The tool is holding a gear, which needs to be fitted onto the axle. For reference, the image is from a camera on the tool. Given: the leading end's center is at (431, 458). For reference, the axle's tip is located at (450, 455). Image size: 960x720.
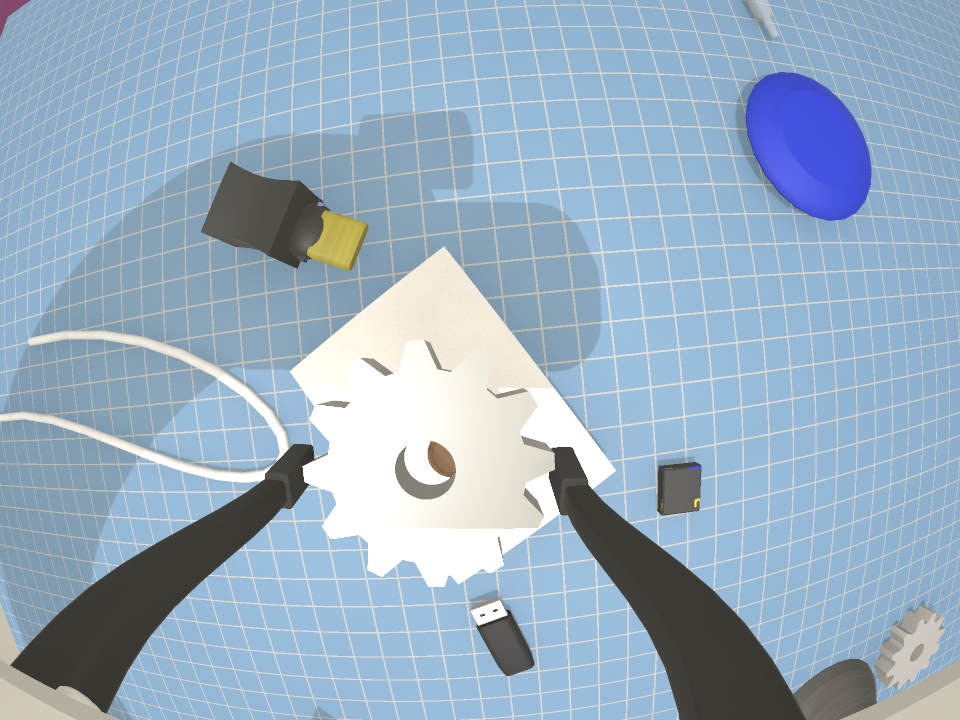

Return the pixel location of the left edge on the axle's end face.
(433, 455)
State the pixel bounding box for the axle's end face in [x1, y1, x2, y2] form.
[433, 439, 467, 472]
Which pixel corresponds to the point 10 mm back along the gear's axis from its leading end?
(427, 466)
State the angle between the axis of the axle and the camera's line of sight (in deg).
13
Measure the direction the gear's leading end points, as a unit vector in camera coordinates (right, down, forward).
[0.00, 0.01, 1.00]
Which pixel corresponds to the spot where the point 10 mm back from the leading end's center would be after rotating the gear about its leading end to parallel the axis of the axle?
(426, 467)
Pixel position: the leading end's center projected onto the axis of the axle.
(447, 465)
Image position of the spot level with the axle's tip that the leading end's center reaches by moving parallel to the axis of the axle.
(436, 449)
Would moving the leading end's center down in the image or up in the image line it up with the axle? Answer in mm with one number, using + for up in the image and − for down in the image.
-1.7
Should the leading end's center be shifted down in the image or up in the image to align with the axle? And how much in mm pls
1.7 mm down
